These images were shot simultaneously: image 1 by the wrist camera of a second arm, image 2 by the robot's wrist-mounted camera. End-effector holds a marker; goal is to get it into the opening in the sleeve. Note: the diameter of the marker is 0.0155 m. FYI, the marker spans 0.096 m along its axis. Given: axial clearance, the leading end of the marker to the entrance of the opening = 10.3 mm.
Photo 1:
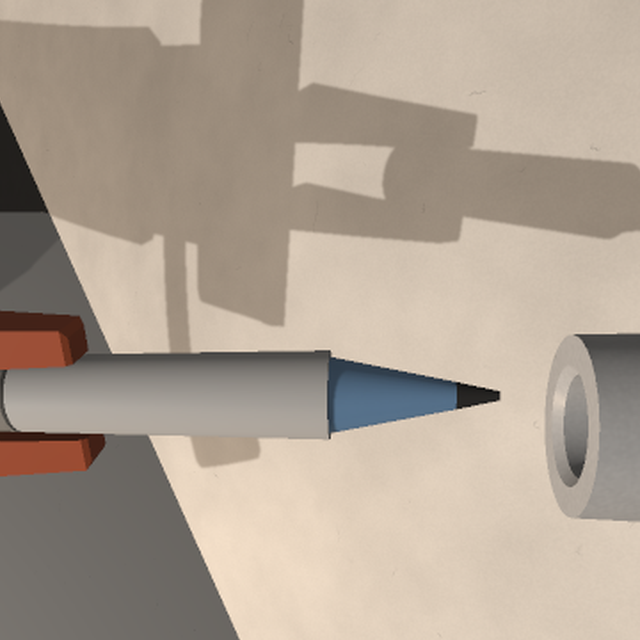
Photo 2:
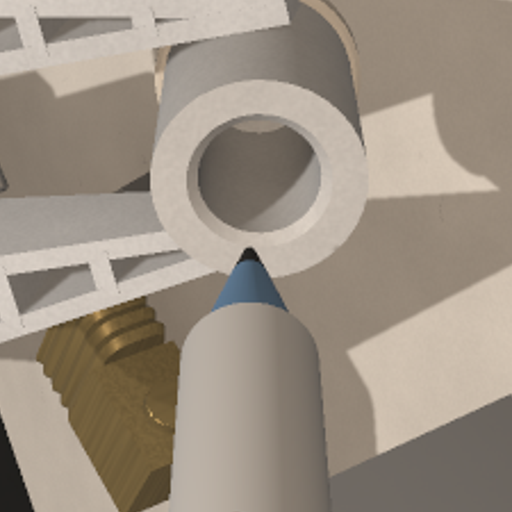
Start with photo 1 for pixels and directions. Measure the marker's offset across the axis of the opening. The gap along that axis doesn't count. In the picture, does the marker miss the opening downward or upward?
It misses upward in the picture.
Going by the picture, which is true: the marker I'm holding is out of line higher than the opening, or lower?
higher
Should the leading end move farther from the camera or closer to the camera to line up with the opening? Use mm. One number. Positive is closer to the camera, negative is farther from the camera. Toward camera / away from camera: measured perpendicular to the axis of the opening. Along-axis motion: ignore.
-2.3
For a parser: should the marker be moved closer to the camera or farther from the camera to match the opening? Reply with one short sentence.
It should be moved farther from the camera.
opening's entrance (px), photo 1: [568, 426]
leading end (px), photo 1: [499, 395]
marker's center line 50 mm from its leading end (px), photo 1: [199, 394]
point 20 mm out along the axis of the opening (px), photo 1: [433, 423]
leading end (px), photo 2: [249, 252]
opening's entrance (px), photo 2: [259, 181]
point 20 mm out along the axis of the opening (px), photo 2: [260, 252]
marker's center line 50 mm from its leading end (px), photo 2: [250, 492]
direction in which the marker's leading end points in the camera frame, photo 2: [0.00, -0.37, 0.93]
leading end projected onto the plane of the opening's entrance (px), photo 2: [249, 216]
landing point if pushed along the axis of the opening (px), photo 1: [573, 396]
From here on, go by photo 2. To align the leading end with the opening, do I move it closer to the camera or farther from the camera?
closer
